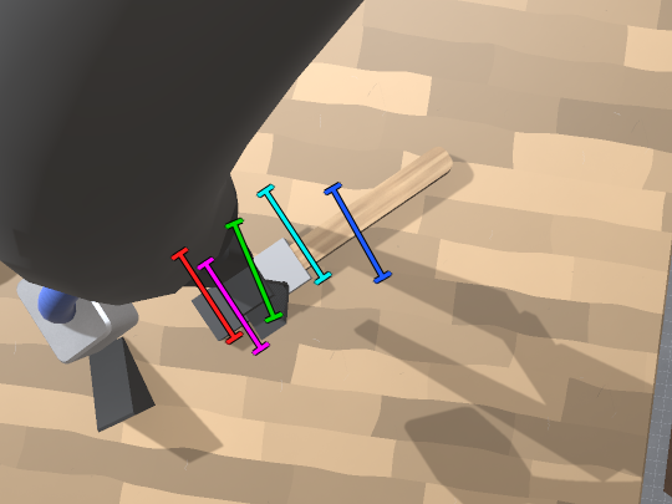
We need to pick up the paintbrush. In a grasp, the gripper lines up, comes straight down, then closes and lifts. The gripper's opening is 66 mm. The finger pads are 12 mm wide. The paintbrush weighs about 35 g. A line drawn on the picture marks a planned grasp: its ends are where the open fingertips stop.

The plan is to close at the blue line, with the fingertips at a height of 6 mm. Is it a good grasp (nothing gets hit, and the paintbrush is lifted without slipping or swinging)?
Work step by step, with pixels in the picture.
Open fingertips: [332, 188] and [382, 277]
Way in: clear.
The fingers overlap it by 6 mm from their tips.
Width at the pads: 18 mm
Once gripped, the pads press on it head-on.
Weight: about 35 g
Center of mass: [312, 248], 31 mm horizontally from the middle of where it's gripped
The pads can hold that.
Answer: Yes.
